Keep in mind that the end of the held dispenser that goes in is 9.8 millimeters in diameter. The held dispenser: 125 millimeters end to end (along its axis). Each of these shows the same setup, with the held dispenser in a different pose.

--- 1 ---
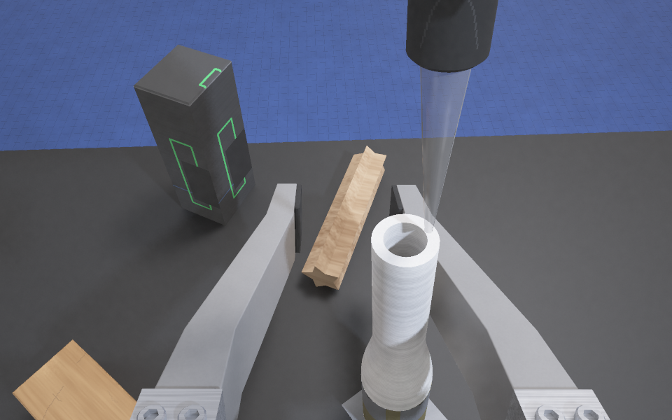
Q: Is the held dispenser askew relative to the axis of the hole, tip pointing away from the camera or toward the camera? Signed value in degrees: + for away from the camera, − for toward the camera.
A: -3
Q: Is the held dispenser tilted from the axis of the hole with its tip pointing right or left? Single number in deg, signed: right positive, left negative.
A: 0
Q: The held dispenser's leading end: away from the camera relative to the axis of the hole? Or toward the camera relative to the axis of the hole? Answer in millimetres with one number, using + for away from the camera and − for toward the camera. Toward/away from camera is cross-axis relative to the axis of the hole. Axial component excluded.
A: 1.7
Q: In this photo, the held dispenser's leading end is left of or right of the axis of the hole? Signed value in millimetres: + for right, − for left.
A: 5.5
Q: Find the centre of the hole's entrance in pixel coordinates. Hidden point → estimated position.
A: (405, 239)
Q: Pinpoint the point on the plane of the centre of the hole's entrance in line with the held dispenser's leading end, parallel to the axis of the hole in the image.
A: (427, 236)

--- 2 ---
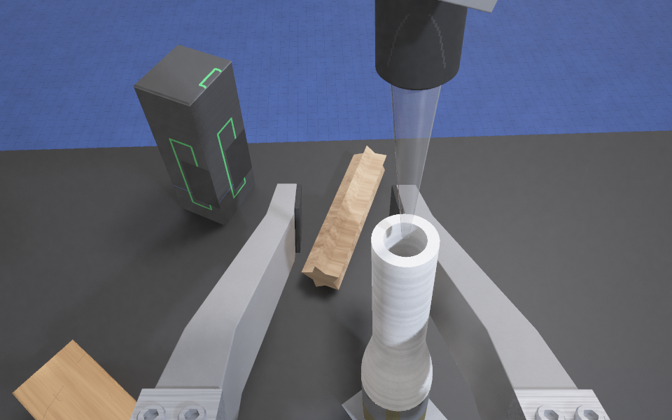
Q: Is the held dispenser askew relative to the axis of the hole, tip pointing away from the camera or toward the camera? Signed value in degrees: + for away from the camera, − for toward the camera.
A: 0
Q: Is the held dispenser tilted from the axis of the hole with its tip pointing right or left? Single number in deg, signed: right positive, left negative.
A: 0
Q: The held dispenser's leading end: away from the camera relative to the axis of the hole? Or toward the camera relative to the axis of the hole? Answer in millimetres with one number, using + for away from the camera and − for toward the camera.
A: 0.0
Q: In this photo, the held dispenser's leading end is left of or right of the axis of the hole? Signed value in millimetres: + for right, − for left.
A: 0.0
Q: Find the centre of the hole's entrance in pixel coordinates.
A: (405, 239)
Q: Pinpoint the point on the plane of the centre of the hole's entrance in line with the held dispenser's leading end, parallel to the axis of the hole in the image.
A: (405, 239)
